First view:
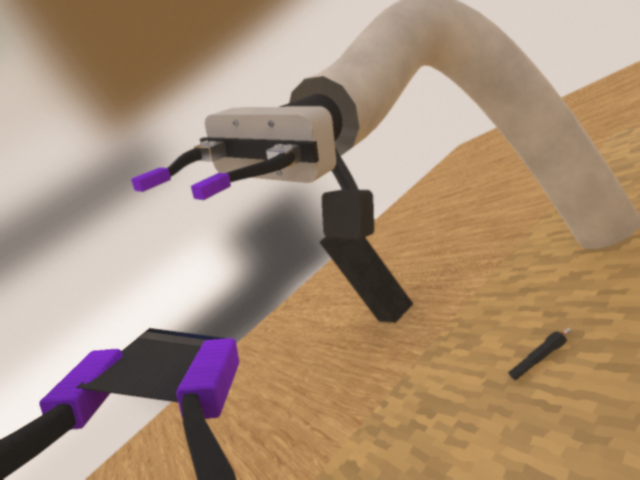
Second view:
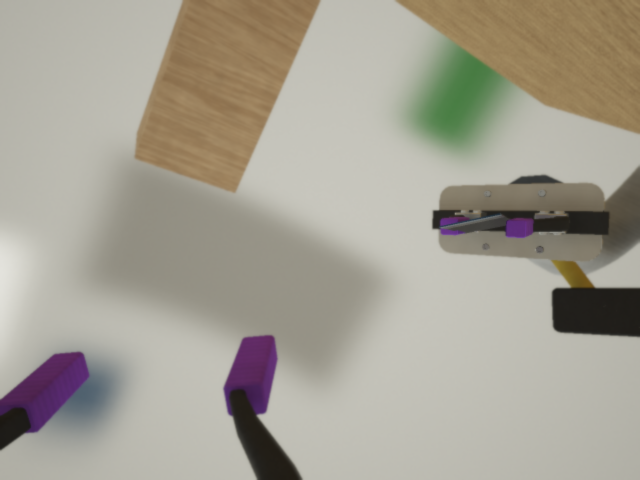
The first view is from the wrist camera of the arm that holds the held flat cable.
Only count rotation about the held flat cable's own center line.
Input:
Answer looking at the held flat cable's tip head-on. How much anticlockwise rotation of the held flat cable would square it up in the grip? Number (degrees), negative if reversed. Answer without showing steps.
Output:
-14
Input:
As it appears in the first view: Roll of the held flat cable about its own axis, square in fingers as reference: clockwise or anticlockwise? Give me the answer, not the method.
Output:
clockwise
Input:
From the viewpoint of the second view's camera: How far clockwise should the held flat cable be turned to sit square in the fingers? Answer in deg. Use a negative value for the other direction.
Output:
+14
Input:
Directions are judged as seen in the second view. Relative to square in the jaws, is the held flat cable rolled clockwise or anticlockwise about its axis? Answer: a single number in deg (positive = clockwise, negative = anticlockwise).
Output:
-14
